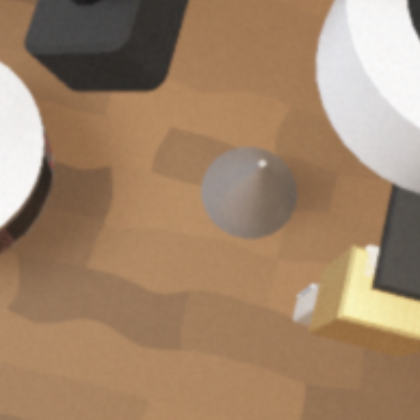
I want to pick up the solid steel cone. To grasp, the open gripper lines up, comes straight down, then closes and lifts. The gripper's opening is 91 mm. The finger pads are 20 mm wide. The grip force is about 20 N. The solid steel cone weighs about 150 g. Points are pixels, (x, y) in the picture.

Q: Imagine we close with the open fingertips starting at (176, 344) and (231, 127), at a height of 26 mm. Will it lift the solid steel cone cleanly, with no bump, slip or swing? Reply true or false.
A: false
